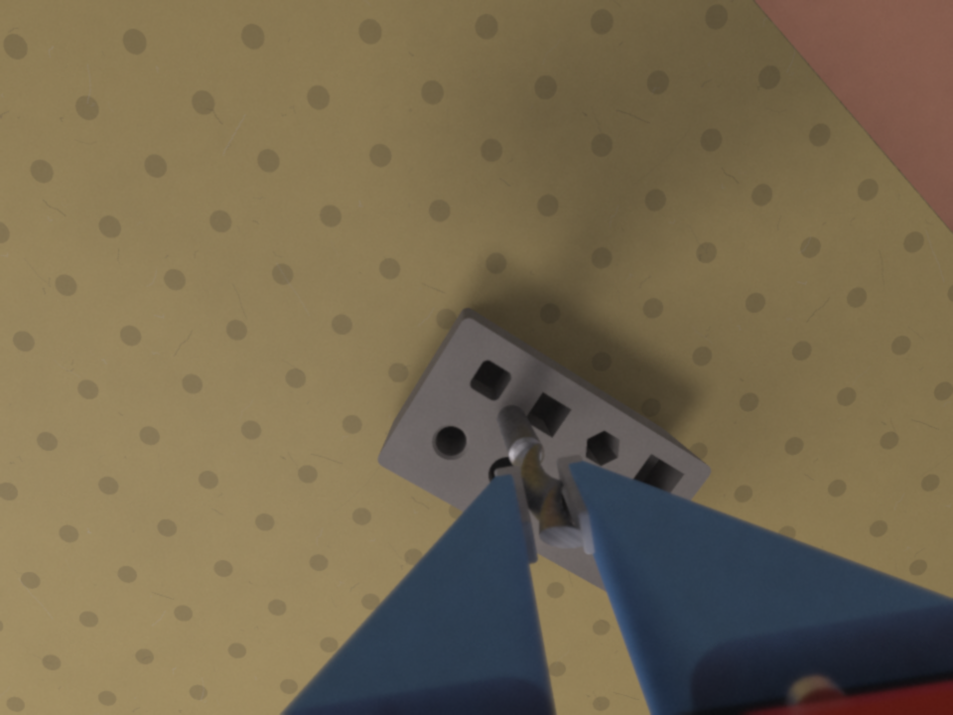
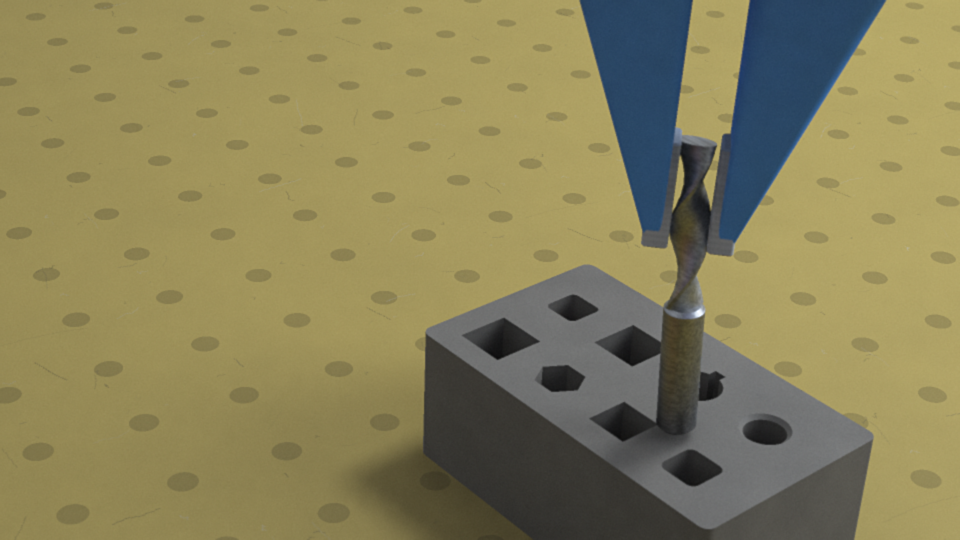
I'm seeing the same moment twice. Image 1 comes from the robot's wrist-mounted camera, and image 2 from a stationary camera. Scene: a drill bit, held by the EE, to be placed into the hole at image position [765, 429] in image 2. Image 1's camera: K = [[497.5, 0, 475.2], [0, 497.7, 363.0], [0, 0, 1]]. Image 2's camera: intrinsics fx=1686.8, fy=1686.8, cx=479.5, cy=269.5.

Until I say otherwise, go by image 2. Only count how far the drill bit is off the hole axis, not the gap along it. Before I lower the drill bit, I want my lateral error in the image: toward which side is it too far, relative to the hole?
The left.
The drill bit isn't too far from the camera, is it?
No, it isn't.
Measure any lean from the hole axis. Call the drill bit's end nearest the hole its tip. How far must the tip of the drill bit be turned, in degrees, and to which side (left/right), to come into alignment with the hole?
2 degrees, left
